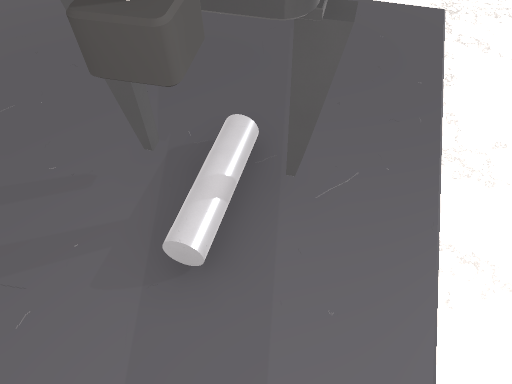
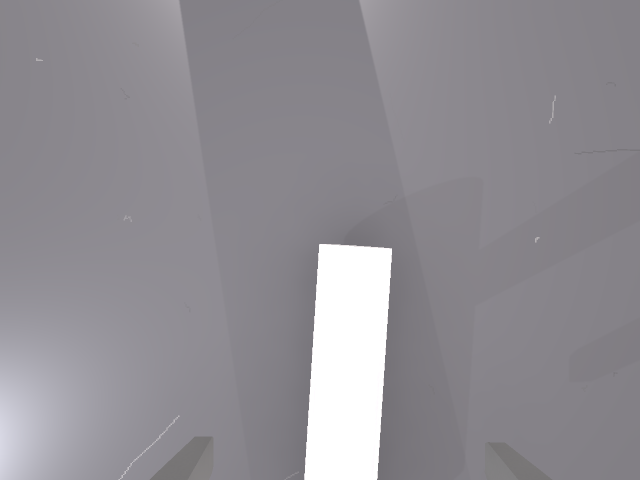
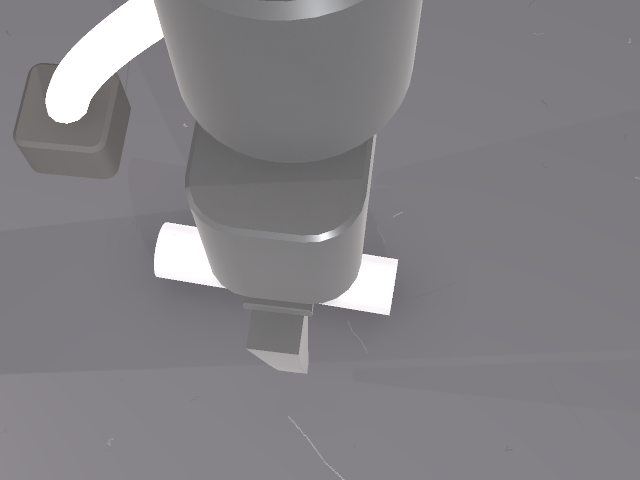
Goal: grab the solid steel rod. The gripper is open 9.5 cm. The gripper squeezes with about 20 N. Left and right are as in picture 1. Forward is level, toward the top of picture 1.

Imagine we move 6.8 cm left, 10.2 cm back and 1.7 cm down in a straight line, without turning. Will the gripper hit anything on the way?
No.
